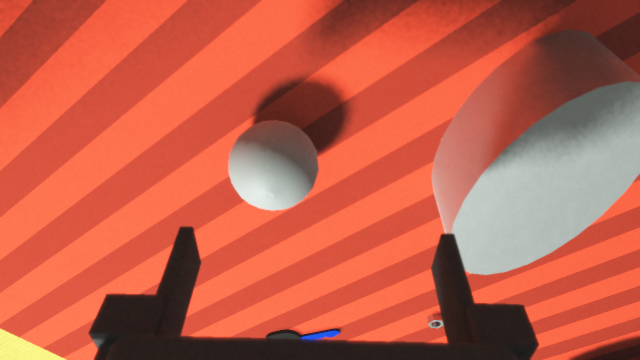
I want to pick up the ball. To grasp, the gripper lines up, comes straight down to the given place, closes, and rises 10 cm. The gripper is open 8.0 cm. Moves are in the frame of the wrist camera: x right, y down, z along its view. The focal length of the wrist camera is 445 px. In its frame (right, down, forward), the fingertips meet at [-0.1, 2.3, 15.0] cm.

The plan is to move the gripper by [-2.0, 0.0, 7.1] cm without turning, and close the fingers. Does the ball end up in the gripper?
No

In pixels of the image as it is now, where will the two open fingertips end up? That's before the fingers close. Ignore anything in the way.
[197, 223] and [358, 227]

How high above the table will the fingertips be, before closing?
2.3 cm
